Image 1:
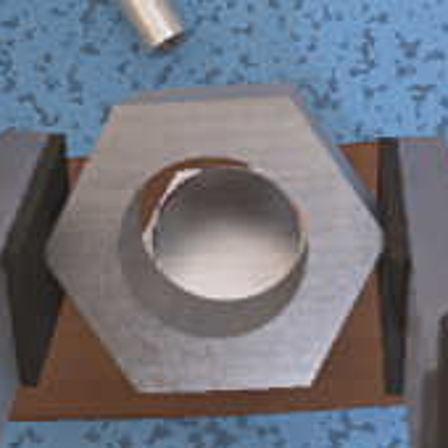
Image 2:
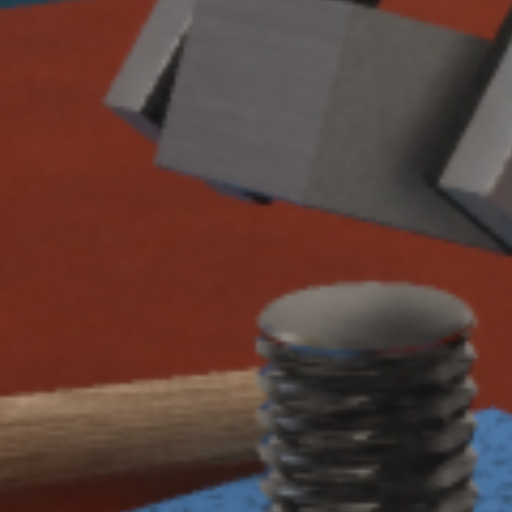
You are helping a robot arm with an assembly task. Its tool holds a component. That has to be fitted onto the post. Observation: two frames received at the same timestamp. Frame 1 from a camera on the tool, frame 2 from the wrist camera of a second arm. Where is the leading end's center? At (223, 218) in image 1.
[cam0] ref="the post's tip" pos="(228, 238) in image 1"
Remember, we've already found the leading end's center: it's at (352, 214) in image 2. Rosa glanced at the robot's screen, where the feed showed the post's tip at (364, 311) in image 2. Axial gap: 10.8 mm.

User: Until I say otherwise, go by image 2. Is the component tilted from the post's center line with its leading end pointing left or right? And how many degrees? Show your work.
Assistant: Leading end at (352, 214)
20 mm back along its center line: (397, 31)
If it were straight, that would be at (348, 28)
The difference has a component of 49.9 px right
At about 9.43 px/mm, that's 49.9 / 9.43 = 5.3 mm
Its rear end leans asin(5.3 / 20) = 15° that way, so its leading end points left
So: 15 degrees left
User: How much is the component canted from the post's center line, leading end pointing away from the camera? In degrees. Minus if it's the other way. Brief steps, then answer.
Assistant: If it were straight, the component would be seen about 75° from end-on
It's seen about 89° from end-on
Its rear end leans 89 - 75 = 14° away from the camera, so its leading end points towards the camera
So: -14
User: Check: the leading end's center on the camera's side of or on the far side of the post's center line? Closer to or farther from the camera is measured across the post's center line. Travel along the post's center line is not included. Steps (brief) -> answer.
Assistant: Leading end at (352, 214), post at (364, 311)
Gap along the axis ≈ 10.8 mm
Pushed straight on, it lands at (354, 314)
Its miss has a component of 2.7 px towards the camera
Scale that way ≈ 2.74 px/mm
Offset = 2.7 / 2.74 = 1.0 mm
So: Camera's side
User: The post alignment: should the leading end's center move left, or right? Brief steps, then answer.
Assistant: Leading end at (352, 214), post at (364, 311)
Gap along the axis ≈ 10.8 mm
Pushed straight on, it lands at (354, 314)
Its miss has a component of 10.1 px left
Scale that way ≈ 9.37 px/mm
Offset = 10.1 / 9.37 = 1.1 mm
So: Right
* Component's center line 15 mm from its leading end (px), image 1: (215, 240)
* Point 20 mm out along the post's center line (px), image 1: (219, 218)
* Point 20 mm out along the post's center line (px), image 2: (360, 127)
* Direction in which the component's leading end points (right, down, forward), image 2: [-0.24, 0.96, -0.12]
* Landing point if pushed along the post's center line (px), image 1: (228, 229)
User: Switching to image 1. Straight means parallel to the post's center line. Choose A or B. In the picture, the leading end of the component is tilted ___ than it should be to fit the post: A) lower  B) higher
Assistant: B
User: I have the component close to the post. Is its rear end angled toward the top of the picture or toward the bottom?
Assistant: Bottom
